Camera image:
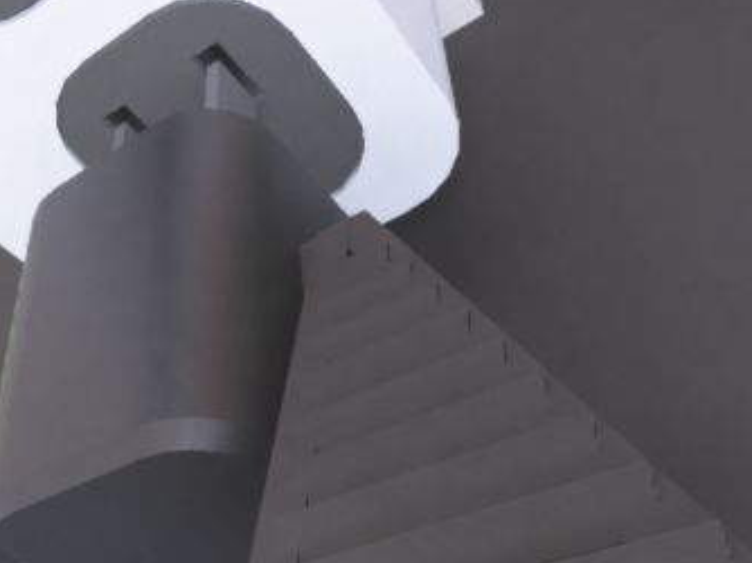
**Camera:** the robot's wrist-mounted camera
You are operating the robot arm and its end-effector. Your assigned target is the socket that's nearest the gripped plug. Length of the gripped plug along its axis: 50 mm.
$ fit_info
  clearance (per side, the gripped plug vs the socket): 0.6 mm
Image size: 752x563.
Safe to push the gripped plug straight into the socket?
Yes. It's lined up and straight, so slide it straight in.
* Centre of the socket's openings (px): [211, 138]
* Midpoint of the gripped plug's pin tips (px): [214, 143]
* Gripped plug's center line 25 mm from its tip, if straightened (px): [207, 316]
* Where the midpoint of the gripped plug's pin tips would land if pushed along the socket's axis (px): [214, 136]
